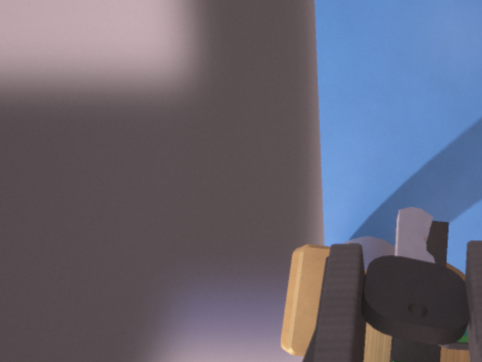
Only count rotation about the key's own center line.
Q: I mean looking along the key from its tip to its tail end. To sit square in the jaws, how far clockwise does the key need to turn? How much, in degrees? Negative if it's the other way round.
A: 15
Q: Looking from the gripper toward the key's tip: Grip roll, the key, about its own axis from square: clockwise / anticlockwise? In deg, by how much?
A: 15° clockwise
